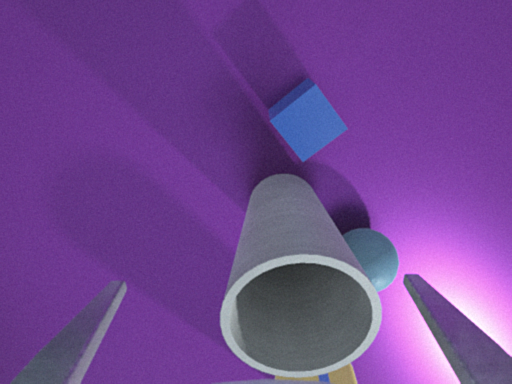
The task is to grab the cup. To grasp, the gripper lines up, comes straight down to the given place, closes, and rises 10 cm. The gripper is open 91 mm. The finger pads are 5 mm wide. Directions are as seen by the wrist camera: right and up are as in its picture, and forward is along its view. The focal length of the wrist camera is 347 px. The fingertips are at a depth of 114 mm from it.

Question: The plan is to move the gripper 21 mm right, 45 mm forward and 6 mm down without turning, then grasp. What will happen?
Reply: It's held firmly, and lifts cleanly.

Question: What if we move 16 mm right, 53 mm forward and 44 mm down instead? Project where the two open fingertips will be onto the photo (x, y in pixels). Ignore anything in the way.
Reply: [199, 346] and [389, 342]

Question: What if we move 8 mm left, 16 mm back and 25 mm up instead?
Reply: [76, 213] and [399, 204]
